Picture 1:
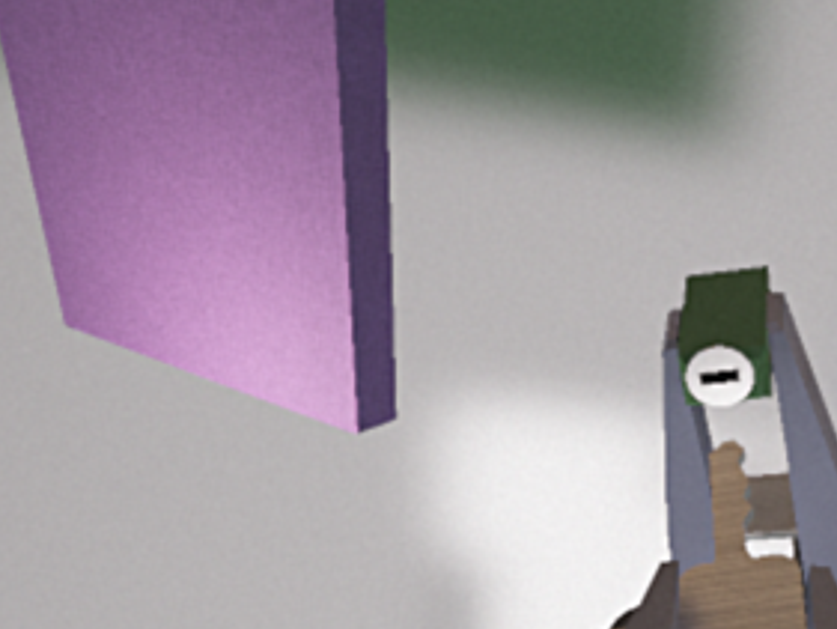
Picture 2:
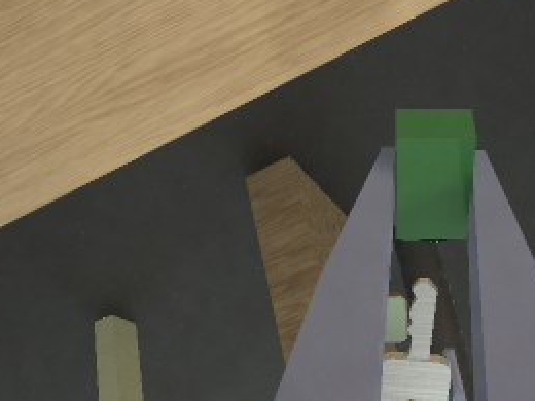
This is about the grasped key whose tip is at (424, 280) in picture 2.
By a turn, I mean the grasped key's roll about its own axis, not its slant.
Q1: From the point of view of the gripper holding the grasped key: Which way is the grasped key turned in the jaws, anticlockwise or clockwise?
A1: Anticlockwise
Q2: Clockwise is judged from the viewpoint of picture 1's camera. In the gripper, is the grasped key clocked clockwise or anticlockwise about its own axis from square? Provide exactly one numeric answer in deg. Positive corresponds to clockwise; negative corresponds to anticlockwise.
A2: -12
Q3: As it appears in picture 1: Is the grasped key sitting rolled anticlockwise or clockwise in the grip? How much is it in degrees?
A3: 12 degrees anticlockwise
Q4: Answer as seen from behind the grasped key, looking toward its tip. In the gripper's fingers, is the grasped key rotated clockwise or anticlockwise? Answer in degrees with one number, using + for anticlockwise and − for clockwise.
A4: 12
